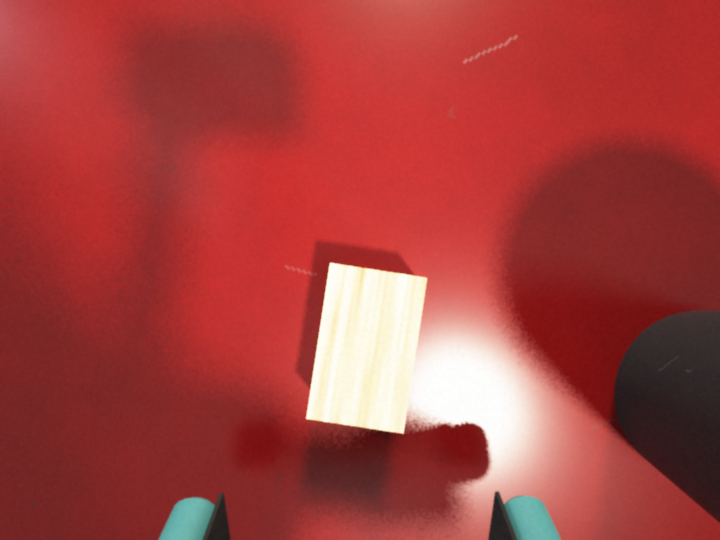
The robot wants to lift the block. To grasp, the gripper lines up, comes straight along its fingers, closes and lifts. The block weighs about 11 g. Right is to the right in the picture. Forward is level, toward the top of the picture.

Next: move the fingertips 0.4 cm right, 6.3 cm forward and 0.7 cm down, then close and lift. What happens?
It's held firmly, and lifts cleanly.
